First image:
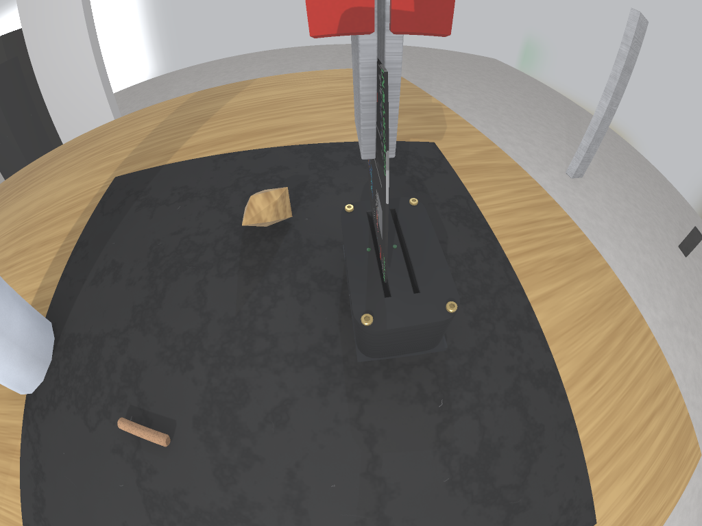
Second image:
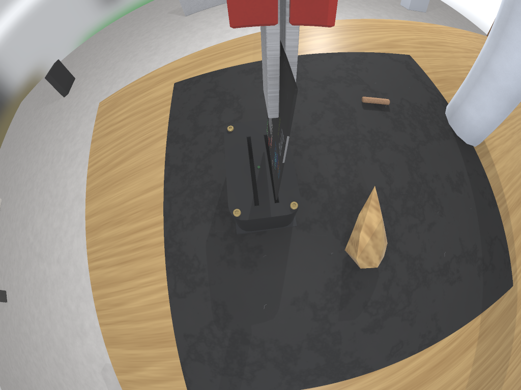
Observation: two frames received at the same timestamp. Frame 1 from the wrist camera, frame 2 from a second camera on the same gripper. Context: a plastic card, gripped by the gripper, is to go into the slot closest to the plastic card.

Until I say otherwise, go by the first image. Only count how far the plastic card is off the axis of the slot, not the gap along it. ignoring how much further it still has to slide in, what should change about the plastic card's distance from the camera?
make it closer
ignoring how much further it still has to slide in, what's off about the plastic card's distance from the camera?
it's too far
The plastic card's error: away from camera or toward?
Away from the camera.
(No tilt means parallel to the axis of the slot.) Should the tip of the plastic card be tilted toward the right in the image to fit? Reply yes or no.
no
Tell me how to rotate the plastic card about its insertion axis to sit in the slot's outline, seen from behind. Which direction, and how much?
Counterclockwise, 2 degrees
